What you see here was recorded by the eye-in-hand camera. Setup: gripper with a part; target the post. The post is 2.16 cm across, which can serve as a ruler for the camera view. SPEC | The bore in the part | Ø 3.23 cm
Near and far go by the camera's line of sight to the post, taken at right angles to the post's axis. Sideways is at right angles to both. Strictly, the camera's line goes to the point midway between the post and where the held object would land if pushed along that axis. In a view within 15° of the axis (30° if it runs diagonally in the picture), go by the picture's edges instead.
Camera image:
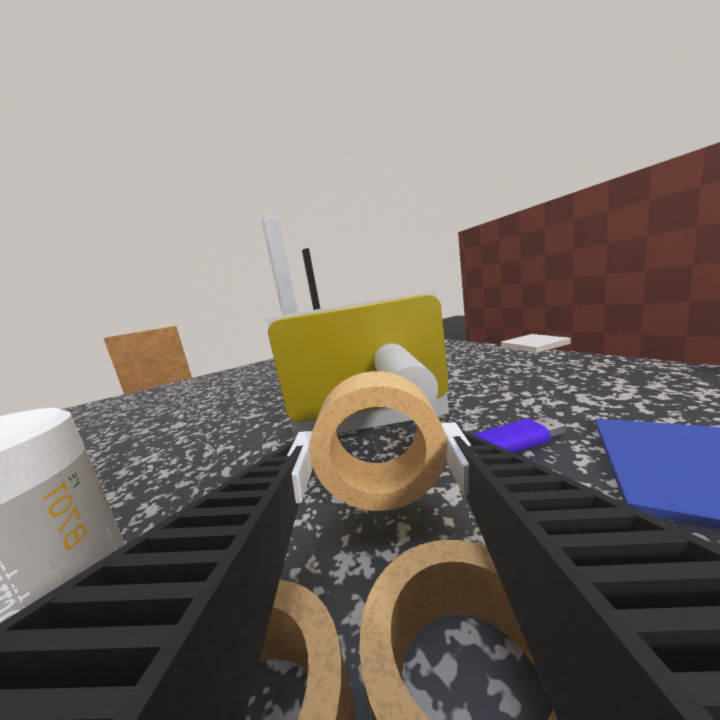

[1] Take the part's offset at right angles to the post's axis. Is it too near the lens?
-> No
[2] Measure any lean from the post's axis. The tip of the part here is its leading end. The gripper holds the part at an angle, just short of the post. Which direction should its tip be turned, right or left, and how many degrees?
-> Left, 4.3 degrees
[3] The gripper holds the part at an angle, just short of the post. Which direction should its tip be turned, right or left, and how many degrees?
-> Left, 4.3 degrees
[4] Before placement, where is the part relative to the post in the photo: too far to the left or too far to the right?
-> It's too far to the left.
